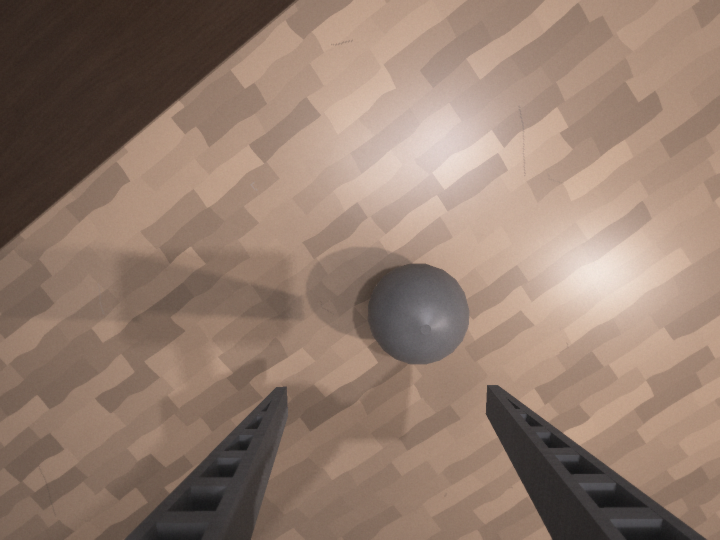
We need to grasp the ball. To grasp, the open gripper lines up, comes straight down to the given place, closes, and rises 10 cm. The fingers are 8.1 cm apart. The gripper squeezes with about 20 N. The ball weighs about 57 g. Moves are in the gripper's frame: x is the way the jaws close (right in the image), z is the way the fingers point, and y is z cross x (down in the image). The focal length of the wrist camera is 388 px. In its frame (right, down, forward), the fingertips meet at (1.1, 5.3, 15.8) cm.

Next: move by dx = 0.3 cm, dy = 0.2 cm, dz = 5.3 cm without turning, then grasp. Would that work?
No

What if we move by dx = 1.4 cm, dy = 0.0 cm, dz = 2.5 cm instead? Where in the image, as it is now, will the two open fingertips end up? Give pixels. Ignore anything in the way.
(327, 373) and (499, 372)

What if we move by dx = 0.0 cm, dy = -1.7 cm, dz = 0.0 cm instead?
(285, 362) and (488, 360)

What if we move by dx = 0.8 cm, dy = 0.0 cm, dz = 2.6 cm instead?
(315, 373) and (486, 371)

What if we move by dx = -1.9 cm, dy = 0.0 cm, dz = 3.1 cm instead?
(260, 369) and (427, 367)

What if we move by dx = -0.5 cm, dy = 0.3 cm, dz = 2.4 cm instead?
(286, 382) and (458, 380)

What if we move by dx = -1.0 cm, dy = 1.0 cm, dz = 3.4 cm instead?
(280, 385) and (443, 384)

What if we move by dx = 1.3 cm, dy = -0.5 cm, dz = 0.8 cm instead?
(320, 381) and (511, 379)

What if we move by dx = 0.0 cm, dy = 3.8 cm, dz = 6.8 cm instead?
(311, 403) and (447, 401)
